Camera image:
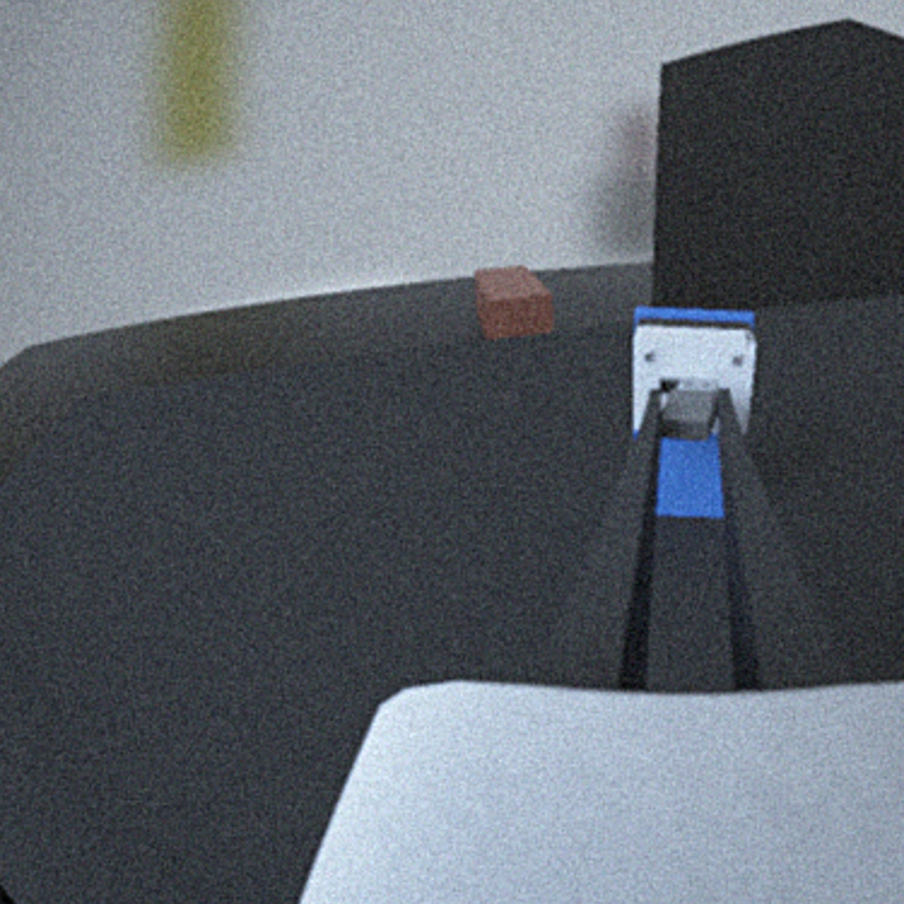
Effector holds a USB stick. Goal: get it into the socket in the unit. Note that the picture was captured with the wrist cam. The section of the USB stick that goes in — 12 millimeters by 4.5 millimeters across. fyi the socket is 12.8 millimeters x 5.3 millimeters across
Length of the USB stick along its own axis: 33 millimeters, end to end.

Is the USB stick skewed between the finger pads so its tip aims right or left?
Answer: Right
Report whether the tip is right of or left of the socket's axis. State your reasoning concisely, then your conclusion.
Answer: Tip at (699, 384), socket at (679, 387)
Gap along the axis ≈ 1.0 mm
Pushed straight in, it lands at (699, 383)
Its miss has a component of 19.5 px right
Scale that way ≈ 2.97 px/mm
Offset = 19.5 / 2.97 = 6.6 mm
So: Right
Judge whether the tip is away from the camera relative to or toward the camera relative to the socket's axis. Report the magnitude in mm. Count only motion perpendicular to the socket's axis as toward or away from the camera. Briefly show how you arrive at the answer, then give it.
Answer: Tip at (699, 384), socket at (679, 387)
Gap along the axis ≈ 1.0 mm
Pushed straight in, it lands at (699, 383)
Its miss has a component of 4.1 px toward the camera
Scale that way ≈ 2.7 px/mm
Offset = 4.1 / 2.7 = 1.5 mm
So: Toward, 1.5 mm
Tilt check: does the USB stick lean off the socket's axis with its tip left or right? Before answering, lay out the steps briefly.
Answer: Tip at (699, 384)
30 mm back along its center line: (685, 425)
If it were straight, that would be at (700, 427)
The difference has a component of 15.0 px left
At about 3.52 px/mm, that's 15.0 / 3.52 = 4.3 mm
Its tail end leans asin(4.3 / 30) = 8° that way, so its tip points right
So: Right
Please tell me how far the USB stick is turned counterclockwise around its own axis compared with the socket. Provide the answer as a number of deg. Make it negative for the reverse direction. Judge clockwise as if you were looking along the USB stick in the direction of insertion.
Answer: 3
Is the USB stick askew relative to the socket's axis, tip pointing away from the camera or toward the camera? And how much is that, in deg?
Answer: Away, 1°
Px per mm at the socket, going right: 3.0
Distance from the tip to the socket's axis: 6.7 mm
